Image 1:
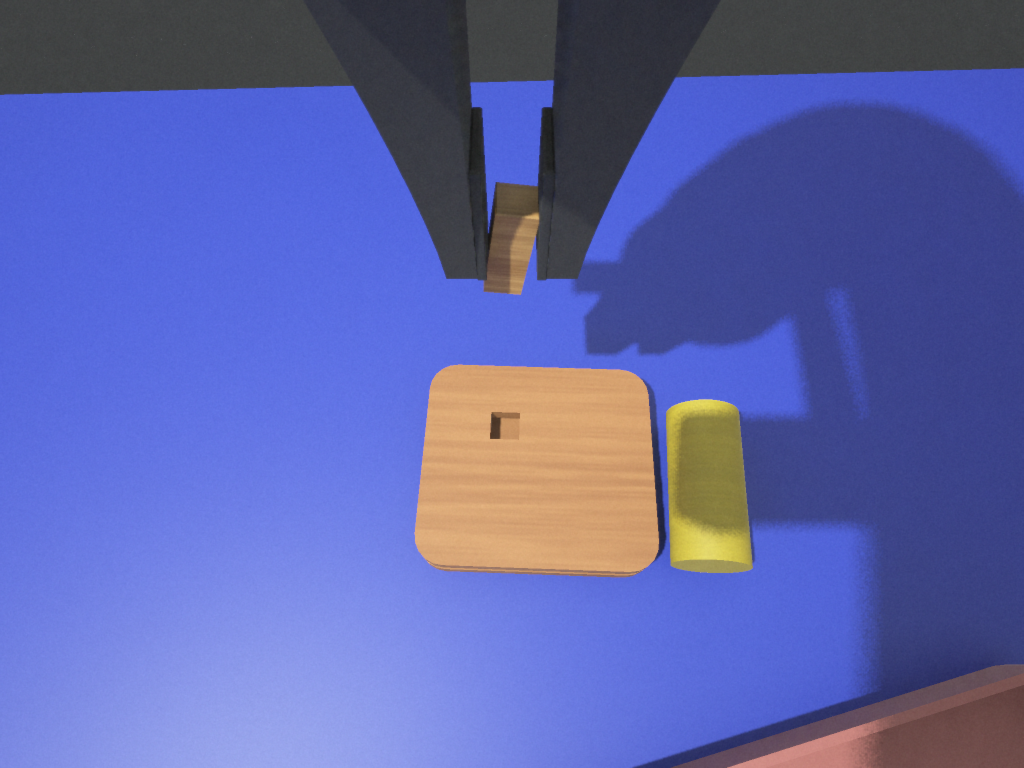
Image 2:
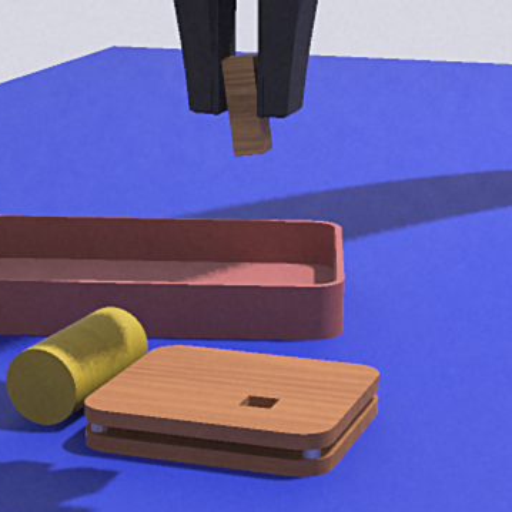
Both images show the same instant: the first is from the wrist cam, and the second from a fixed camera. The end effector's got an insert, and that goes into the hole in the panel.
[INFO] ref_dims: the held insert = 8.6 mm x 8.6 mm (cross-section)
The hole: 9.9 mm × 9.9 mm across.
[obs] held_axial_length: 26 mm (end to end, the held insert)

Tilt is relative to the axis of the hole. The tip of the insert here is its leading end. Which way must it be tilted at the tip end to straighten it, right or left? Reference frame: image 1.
right
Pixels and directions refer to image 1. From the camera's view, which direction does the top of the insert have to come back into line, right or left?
Left
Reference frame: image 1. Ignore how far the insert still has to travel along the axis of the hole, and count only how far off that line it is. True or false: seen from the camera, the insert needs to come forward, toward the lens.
True
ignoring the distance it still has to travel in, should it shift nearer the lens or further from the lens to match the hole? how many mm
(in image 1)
nearer the lens, 7.3 mm
